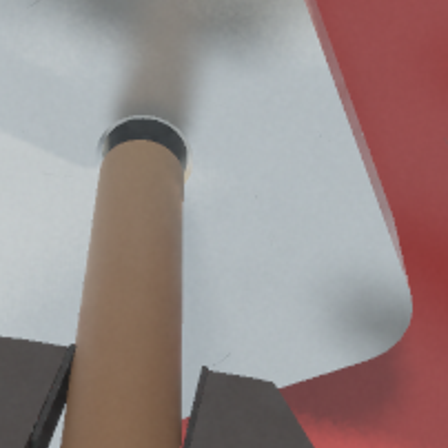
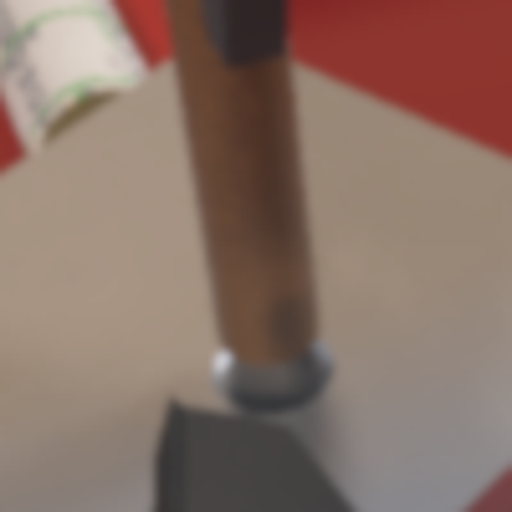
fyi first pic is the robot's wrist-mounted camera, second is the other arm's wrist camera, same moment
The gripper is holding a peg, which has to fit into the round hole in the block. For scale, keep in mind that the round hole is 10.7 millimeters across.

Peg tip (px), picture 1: [141, 176]
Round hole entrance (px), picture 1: [145, 158]
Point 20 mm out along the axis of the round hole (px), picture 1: [133, 238]
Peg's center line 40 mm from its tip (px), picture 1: [127, 371]
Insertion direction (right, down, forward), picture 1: [-0.15, -0.55, 0.82]
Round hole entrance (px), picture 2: [273, 370]
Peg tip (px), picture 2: [269, 328]
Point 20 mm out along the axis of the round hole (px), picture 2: [248, 215]
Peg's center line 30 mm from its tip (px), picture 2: [235, 83]
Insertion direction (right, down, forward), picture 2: [0.12, 0.77, 0.63]
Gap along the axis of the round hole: 0.0055 m
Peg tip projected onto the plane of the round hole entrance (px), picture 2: [275, 369]
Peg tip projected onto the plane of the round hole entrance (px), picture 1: [144, 156]
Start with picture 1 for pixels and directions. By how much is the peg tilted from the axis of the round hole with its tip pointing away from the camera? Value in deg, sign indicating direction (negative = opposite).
0.7
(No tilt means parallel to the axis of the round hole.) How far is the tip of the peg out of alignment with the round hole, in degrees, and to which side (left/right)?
1.9 degrees, left
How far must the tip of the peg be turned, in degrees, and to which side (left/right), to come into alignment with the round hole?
1.9 degrees, right
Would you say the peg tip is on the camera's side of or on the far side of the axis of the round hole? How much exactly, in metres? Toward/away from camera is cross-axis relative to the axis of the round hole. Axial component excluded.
Camera's side, 0.0003 m
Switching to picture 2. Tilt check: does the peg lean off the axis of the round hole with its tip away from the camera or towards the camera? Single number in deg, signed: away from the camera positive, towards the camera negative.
1.8
